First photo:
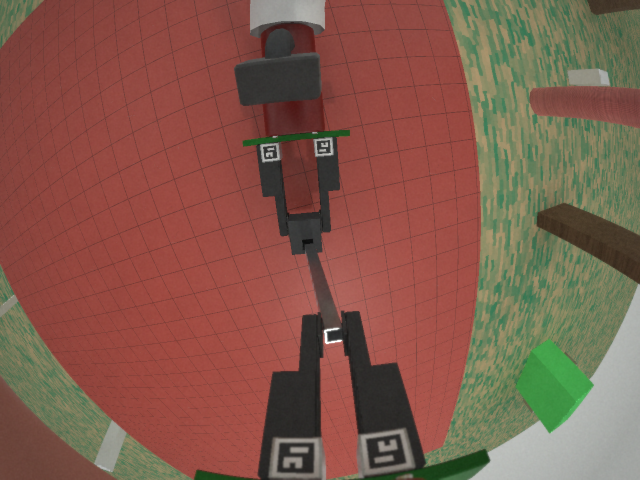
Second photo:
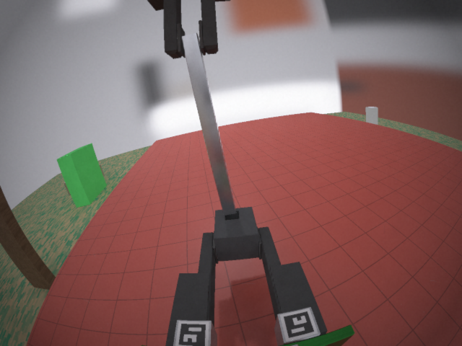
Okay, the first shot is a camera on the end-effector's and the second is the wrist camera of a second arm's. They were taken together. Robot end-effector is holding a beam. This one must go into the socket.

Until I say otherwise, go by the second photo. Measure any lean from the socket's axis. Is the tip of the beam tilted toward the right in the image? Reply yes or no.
yes
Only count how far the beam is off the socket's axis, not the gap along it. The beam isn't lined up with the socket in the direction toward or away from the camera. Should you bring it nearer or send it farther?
Nearer
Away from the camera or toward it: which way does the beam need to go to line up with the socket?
toward
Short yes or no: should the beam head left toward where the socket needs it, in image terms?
No
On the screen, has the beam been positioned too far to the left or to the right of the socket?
It has been positioned too far to the left.
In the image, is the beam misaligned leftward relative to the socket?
Yes
